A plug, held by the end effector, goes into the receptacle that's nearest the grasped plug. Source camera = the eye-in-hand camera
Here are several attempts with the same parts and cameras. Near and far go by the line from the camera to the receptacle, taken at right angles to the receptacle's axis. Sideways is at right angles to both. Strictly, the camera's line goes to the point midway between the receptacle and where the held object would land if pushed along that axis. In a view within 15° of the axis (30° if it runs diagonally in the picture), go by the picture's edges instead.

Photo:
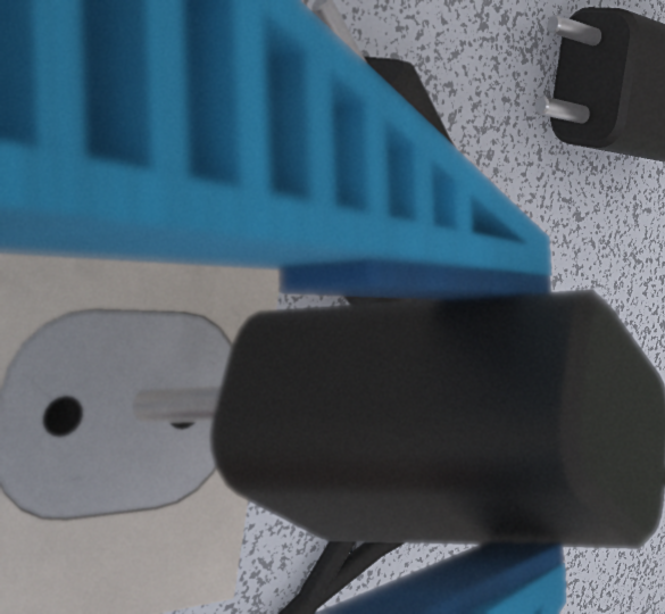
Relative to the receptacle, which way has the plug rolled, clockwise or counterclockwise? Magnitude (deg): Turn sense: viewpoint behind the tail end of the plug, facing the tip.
25 degrees clockwise
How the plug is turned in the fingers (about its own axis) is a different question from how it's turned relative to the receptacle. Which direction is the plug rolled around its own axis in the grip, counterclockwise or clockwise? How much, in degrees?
25 degrees clockwise
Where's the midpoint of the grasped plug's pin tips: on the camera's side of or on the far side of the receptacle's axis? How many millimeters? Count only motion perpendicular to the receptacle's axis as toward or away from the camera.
2.3 mm to the far side
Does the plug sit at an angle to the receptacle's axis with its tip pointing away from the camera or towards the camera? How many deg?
9 degrees towards
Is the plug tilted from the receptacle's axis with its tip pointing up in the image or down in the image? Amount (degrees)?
19 degrees down
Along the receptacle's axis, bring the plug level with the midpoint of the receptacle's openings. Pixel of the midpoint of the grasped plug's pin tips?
[142, 412]
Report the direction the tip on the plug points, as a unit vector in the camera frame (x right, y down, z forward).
[-0.92, 0.05, 0.38]

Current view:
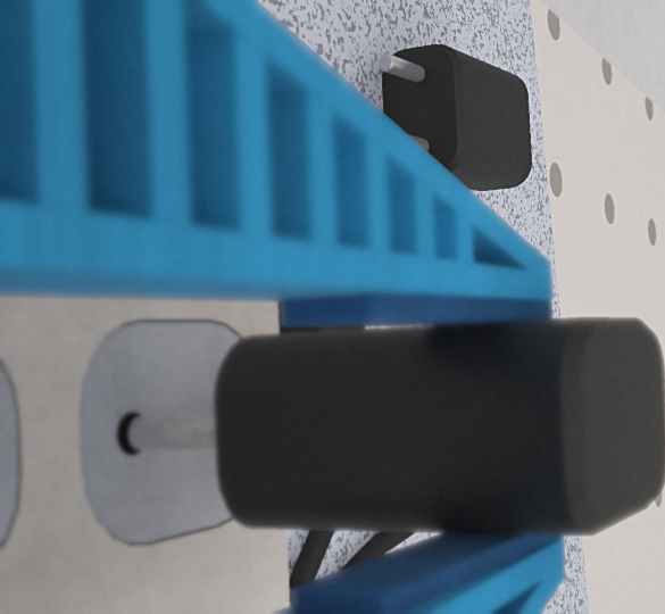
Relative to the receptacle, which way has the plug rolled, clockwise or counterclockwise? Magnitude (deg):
0 degrees
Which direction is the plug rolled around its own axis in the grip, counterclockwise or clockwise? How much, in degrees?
0 degrees
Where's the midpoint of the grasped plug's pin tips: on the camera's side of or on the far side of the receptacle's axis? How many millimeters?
0.0 mm
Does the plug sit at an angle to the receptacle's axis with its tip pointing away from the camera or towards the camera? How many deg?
0 degrees
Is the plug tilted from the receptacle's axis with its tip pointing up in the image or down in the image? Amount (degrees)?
0 degrees
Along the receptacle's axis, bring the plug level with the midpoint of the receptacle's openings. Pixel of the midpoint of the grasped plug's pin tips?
[181, 427]
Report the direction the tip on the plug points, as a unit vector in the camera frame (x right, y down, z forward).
[-0.92, 0.05, 0.38]

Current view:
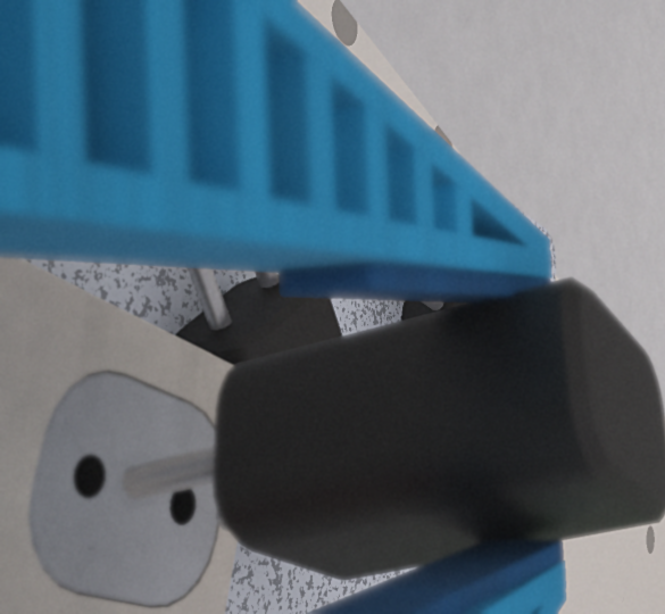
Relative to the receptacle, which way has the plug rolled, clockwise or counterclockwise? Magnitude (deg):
2 degrees clockwise
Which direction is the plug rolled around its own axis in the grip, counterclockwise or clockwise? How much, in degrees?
22 degrees clockwise
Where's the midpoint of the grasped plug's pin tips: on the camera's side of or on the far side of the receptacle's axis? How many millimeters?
1.7 mm to the camera's side
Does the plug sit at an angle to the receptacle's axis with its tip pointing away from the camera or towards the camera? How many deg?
2 degrees towards
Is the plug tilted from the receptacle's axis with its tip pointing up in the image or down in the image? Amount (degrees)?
11 degrees down
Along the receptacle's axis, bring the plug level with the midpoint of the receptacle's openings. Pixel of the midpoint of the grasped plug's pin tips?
[129, 500]
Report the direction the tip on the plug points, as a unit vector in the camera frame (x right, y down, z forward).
[-0.92, 0.23, 0.30]

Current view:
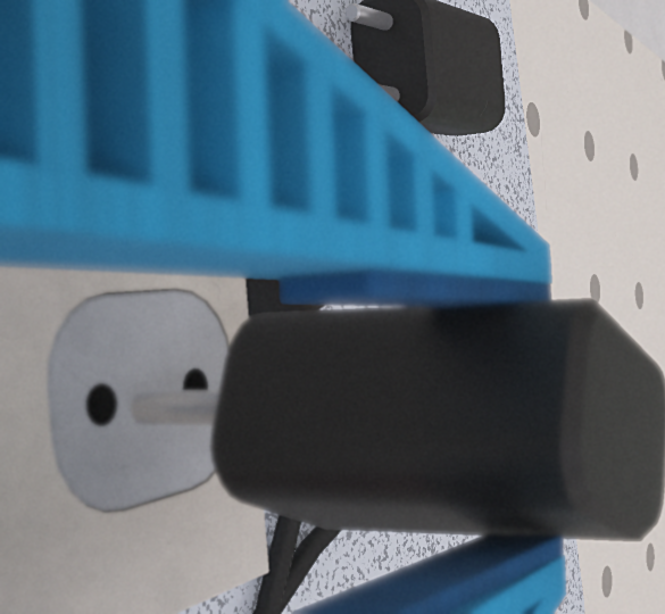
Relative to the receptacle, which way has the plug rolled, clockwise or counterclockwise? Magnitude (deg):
23 degrees clockwise
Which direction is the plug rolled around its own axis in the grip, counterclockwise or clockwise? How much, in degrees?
19 degrees clockwise
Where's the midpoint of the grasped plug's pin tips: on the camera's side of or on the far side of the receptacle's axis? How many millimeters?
1.1 mm to the camera's side
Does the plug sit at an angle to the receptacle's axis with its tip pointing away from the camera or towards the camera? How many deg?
0 degrees
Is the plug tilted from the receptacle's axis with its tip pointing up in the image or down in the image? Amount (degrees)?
1 degree up
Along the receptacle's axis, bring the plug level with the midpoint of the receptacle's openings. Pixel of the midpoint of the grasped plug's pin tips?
[145, 426]
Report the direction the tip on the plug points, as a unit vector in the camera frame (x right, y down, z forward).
[-0.92, 0.04, 0.38]

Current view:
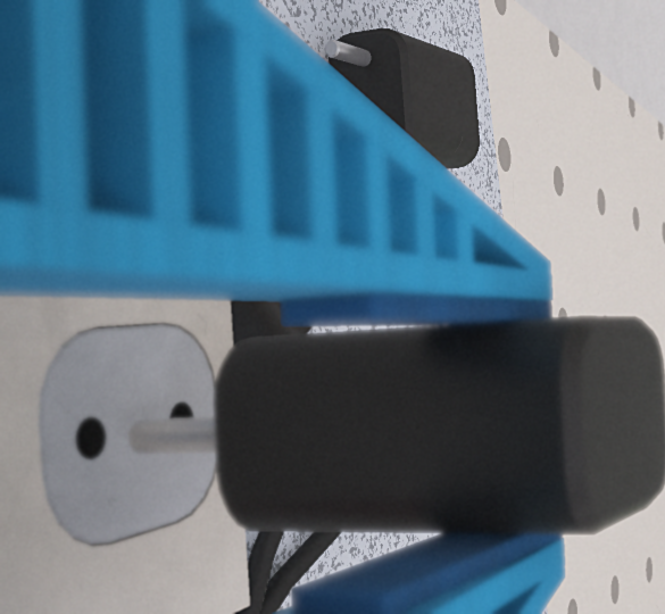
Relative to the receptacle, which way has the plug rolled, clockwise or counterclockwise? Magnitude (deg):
2 degrees clockwise
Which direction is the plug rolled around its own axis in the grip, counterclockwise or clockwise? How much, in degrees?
0 degrees
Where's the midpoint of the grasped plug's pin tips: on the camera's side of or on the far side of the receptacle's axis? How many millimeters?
1.9 mm to the camera's side
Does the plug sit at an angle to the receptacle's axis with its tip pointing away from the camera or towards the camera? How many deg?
2 degrees away
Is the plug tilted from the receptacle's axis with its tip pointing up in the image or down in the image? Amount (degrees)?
0 degrees
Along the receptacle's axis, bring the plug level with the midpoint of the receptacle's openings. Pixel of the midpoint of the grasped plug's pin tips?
[129, 431]
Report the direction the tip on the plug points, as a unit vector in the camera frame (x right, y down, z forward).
[-0.92, 0.06, 0.38]

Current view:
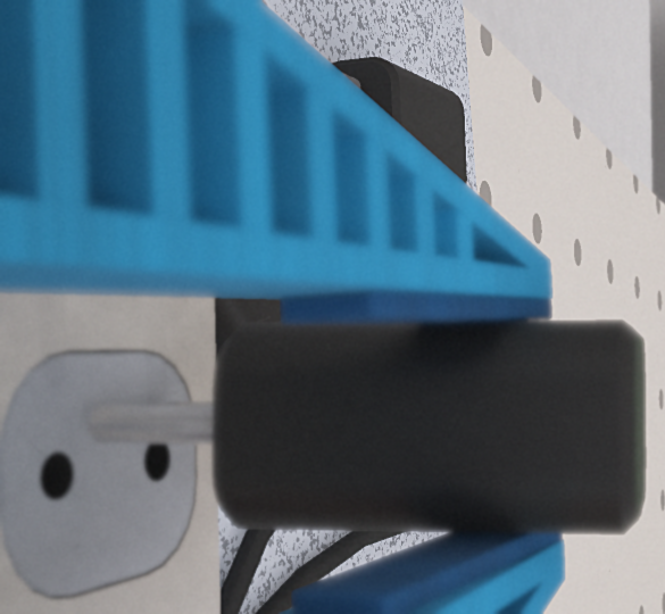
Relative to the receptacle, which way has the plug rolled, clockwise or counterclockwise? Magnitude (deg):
1 degree clockwise
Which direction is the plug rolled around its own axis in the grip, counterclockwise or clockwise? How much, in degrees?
1 degree clockwise
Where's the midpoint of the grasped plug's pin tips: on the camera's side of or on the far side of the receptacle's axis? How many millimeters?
0.1 mm to the far side
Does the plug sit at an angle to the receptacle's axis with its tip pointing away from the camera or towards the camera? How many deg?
11 degrees towards
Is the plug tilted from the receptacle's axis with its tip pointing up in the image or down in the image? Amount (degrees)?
1 degree up
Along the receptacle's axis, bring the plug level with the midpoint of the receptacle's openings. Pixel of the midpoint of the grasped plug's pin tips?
[112, 421]
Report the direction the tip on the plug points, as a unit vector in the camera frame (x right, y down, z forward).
[-0.99, 0.01, 0.12]

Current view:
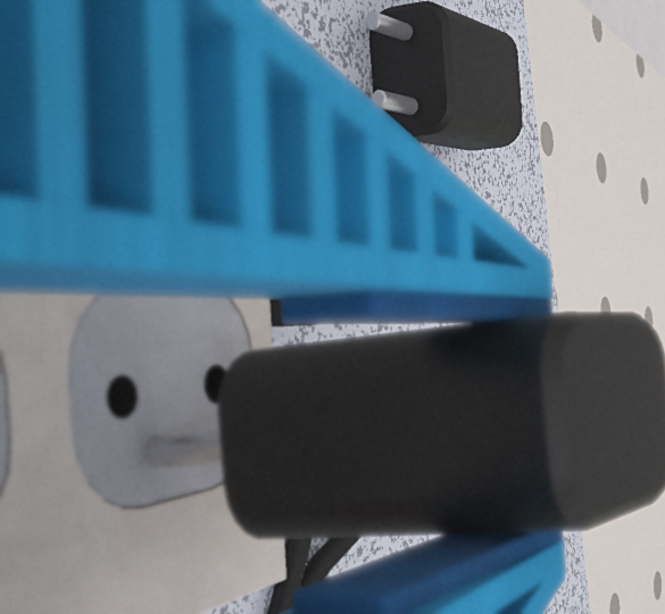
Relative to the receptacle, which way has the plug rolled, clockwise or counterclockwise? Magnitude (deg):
2 degrees clockwise
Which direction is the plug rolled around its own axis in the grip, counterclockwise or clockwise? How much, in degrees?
0 degrees
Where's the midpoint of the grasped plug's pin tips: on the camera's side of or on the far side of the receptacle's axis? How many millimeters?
5.6 mm to the far side
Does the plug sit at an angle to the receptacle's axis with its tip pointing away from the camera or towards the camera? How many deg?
5 degrees away
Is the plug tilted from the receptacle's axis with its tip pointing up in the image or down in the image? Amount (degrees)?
3 degrees down
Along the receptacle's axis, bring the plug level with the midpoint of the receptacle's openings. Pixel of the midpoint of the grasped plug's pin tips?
[199, 444]
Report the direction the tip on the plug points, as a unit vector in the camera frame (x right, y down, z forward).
[-0.89, 0.11, 0.44]

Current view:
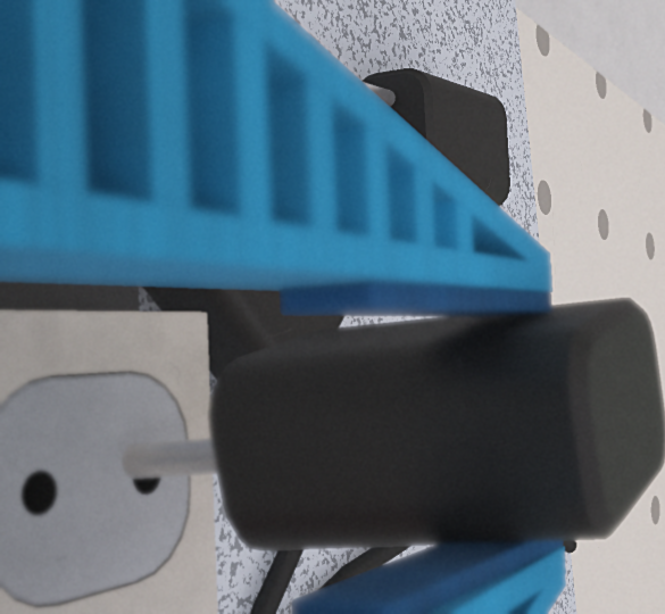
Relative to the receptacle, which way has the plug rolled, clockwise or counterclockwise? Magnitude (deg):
10 degrees counterclockwise
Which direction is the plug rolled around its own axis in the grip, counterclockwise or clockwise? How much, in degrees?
10 degrees counterclockwise
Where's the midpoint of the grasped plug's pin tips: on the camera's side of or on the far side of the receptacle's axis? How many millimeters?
3.9 mm to the far side
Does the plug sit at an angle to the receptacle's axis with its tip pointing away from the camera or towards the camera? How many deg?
4 degrees towards
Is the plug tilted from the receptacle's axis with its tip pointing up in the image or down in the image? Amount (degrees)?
3 degrees down
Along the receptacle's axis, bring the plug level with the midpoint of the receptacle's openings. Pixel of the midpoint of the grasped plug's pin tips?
[119, 442]
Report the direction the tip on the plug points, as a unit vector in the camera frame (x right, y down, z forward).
[-0.94, 0.10, 0.33]
